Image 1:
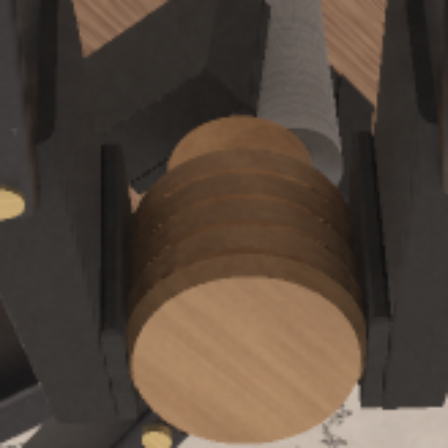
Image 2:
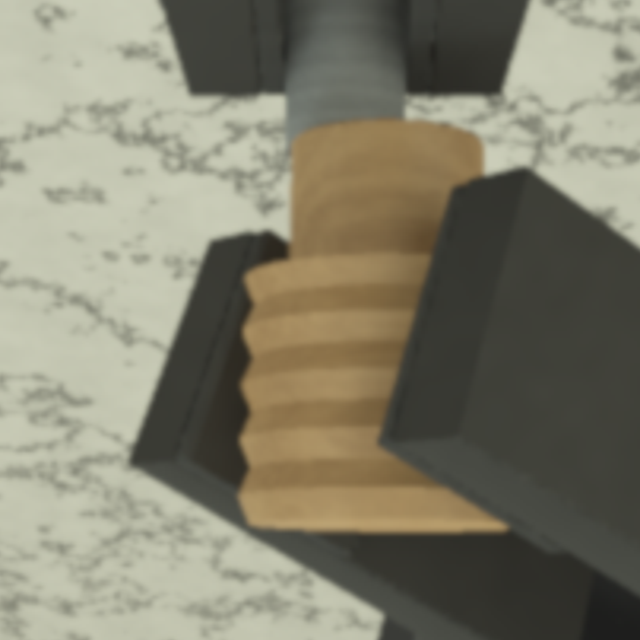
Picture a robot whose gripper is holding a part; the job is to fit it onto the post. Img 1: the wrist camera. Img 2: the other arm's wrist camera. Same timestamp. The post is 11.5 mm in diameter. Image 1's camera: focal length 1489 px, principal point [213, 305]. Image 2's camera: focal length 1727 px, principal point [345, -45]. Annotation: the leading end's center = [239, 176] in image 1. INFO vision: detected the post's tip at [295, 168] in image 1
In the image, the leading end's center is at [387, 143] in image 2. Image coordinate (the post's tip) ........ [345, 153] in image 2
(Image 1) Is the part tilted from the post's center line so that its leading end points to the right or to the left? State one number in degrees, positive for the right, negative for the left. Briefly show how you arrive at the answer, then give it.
Leading end at [239, 176]
30 mm back along its center line: [245, 344]
If it were straight, that would be at [247, 340]
The difference has a component of 2.0 px to the left
At about 9.61 px/mm, that's 2.0 / 9.61 = 0.2 mm
Its rear end leans asin(0.2 / 30) = 0° that way
Final answer: 0
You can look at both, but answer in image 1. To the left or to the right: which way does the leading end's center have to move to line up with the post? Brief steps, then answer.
Leading end at [239, 176], post at [295, 168]
Gap along the axis ≈ 0.3 mm
Pushed straight on, it lands at [239, 175]
Its miss has a component of 55.8 px to the left
Scale that way ≈ 8.38 px/mm
Offset = 55.8 / 8.38 = 6.7 mm
Final answer: right
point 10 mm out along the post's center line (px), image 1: [300, 217]
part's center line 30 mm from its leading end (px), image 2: [387, 486]
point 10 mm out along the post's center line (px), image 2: [345, 259]
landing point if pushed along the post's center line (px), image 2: [387, 139]
